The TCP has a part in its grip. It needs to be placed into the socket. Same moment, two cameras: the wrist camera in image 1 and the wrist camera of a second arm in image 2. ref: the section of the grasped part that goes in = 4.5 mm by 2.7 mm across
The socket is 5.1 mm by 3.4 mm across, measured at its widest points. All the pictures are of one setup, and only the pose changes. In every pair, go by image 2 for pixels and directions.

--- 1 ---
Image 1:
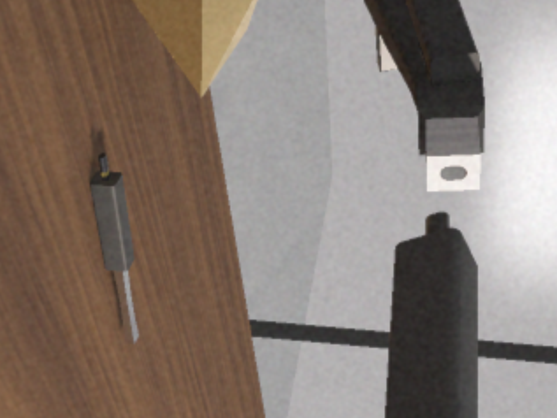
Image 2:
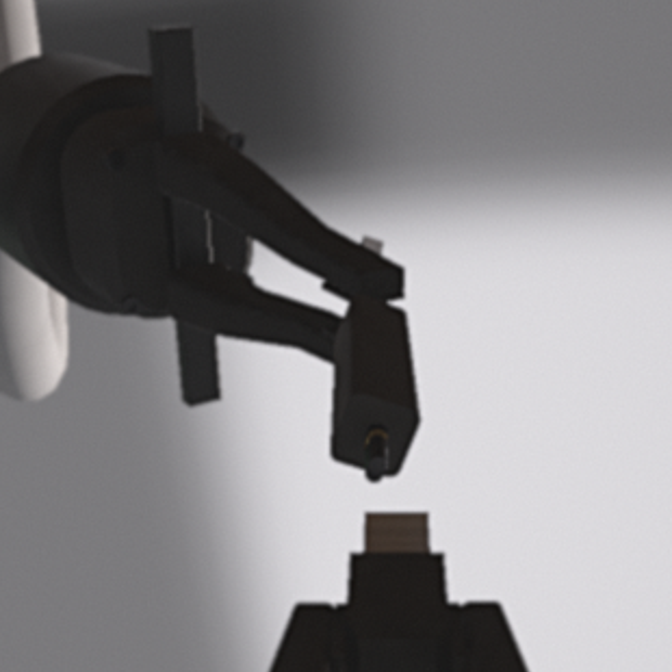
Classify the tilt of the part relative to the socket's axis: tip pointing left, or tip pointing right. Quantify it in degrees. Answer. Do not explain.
Right, 1.6°
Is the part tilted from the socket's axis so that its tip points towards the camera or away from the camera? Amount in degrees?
Away, 2.4°
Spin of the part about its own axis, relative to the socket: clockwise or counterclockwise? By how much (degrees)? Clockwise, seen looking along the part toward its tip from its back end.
Counterclockwise, 20.7°
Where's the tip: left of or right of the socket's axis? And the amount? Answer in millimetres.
Left, 2.8 mm
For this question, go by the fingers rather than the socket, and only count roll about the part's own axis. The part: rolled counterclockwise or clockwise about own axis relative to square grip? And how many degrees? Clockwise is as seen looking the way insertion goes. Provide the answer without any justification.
Counterclockwise, 20.6°
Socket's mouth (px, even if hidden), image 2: (396, 545)
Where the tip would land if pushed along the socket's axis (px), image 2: (375, 523)
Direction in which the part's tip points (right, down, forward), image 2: [-0.01, 0.47, -0.88]

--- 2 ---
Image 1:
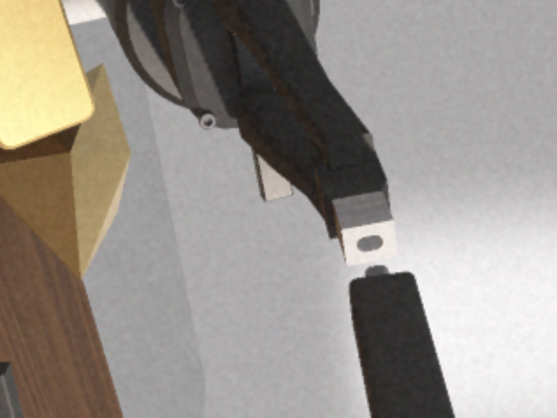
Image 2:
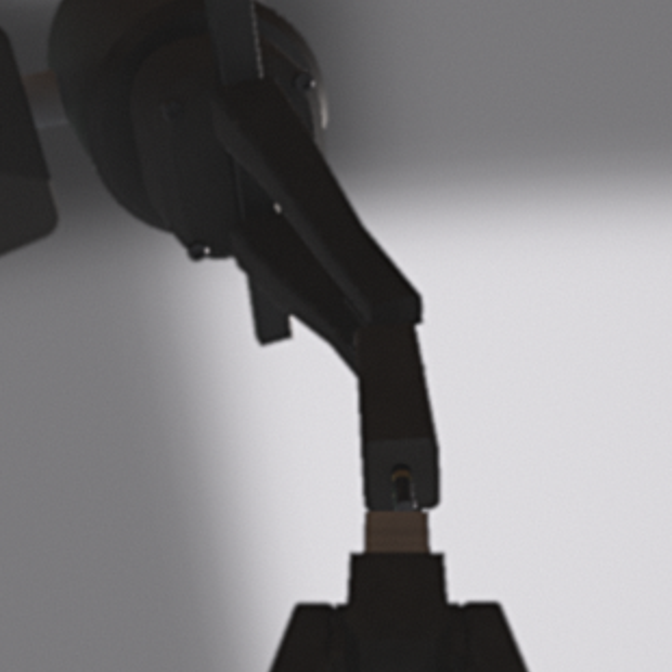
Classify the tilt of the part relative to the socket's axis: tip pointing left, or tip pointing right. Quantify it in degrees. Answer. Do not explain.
Right, 2.7°
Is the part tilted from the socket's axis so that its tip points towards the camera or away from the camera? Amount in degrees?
Away, 3.6°
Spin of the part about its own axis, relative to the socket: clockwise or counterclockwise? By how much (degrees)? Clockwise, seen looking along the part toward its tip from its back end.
Clockwise, 1.6°
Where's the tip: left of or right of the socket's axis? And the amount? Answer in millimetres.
Right, 1.2 mm
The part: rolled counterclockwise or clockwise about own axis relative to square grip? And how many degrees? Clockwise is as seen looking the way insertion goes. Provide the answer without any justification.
Counterclockwise, 1.6°
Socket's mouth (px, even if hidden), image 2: (396, 545)
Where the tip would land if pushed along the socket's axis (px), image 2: (406, 543)
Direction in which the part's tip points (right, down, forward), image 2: [0.01, 0.49, -0.87]
